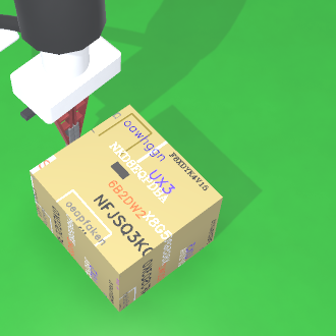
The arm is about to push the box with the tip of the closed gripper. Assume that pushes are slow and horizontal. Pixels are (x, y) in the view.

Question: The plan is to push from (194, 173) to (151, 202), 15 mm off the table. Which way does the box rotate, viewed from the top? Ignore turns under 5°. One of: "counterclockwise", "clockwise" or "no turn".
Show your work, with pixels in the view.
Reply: In the view, it goes mostly left.
The center of mass is at (124, 206). Projected to the push's height, it's at (124, 221).
The push's line passes through the center of mass.
Pushing left, through the center of mass, slides it with almost no turn.
Answer: no turn
